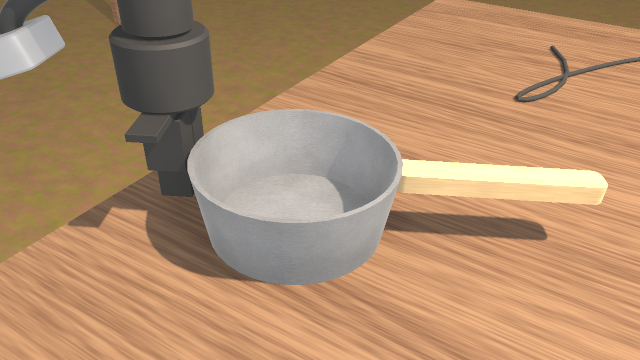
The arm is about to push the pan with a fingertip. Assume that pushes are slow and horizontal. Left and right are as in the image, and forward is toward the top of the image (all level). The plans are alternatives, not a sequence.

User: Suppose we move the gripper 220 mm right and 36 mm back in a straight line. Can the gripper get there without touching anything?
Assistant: No

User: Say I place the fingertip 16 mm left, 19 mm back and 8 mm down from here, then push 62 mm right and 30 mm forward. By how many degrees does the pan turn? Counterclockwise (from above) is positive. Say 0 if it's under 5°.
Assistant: -16

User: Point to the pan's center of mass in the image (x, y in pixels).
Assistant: (308, 200)
